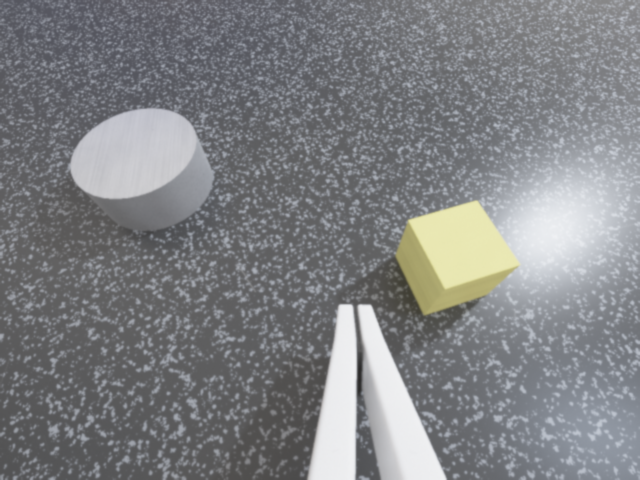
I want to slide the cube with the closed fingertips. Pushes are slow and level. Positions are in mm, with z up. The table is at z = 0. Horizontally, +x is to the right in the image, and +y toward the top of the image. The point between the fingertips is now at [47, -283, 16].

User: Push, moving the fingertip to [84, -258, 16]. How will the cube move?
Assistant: It slides along with almost no turn.

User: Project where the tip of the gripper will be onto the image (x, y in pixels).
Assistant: [430, 273]

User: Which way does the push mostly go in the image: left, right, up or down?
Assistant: right

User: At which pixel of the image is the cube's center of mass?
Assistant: [449, 259]
